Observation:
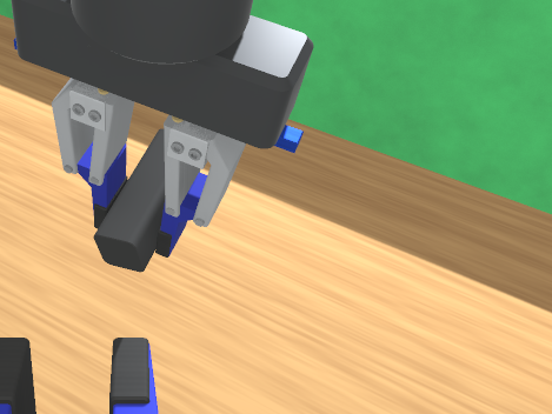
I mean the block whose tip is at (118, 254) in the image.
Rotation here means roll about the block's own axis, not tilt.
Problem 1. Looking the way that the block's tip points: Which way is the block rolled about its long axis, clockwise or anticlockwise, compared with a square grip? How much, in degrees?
17 deg clockwise
